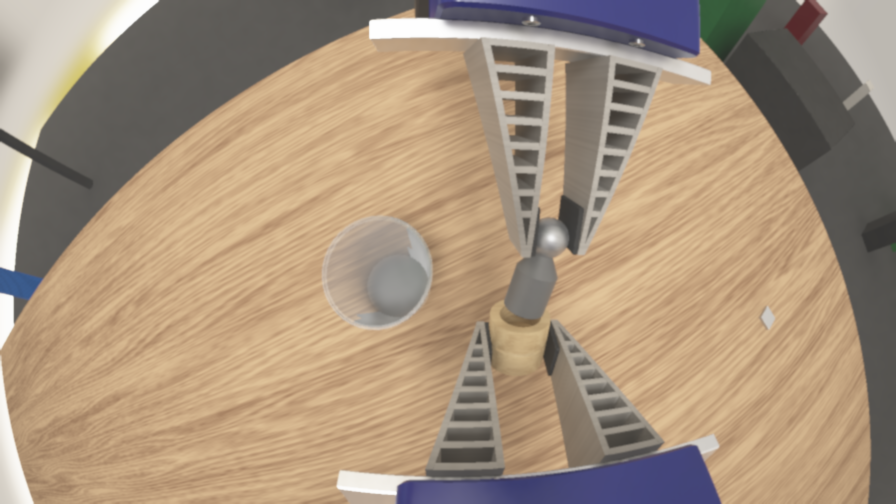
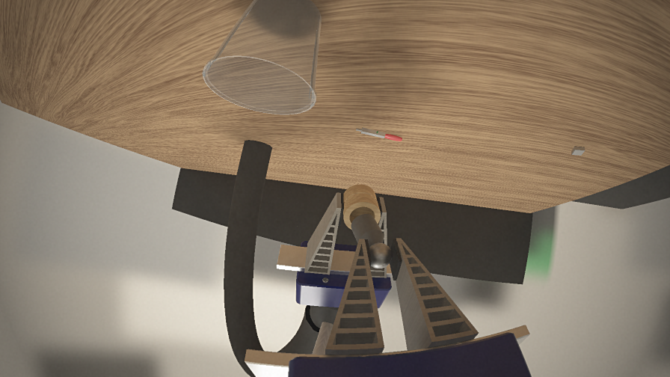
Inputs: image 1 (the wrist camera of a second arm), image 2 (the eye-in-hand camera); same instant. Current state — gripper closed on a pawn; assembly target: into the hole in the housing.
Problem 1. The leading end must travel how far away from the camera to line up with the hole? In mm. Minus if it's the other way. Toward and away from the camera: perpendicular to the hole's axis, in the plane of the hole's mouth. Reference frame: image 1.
1.6

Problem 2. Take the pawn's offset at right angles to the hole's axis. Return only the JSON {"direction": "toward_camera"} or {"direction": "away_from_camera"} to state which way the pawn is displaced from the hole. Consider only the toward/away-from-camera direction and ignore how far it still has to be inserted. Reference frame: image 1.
{"direction": "toward_camera"}

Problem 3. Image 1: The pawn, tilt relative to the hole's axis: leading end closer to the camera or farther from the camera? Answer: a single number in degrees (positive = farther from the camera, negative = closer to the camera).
-5

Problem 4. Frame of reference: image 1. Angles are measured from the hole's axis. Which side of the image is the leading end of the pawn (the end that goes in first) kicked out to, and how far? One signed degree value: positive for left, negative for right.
11°
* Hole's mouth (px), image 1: [520, 314]
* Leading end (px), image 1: [523, 307]
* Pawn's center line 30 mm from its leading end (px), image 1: [548, 238]
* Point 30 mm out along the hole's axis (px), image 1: [529, 246]
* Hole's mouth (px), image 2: [362, 217]
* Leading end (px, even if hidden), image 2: [362, 223]
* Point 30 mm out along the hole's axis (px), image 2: [367, 248]
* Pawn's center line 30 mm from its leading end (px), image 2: [379, 255]
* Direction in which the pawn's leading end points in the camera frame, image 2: [-0.23, -0.50, 0.83]
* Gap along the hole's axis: 4.4 mm
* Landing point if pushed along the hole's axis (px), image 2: [362, 219]
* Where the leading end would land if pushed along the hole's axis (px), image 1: [522, 317]
